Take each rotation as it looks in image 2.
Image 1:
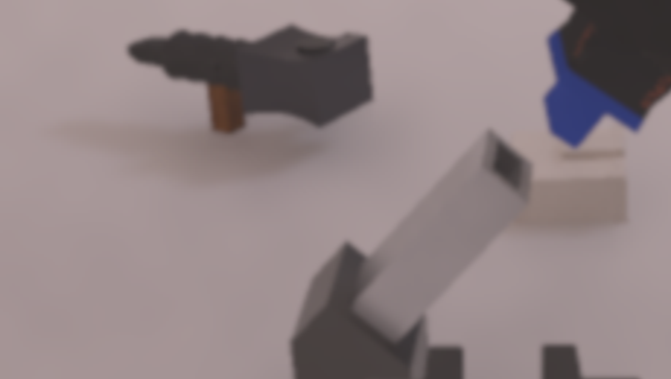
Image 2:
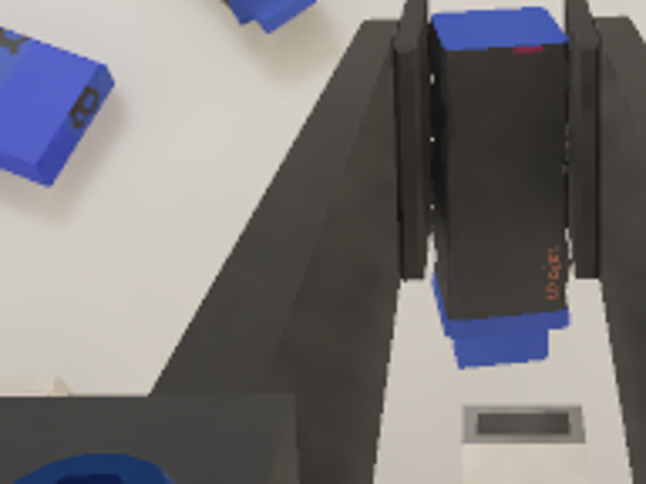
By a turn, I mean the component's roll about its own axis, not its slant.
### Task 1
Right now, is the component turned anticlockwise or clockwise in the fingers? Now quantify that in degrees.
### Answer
anticlockwise, 10°
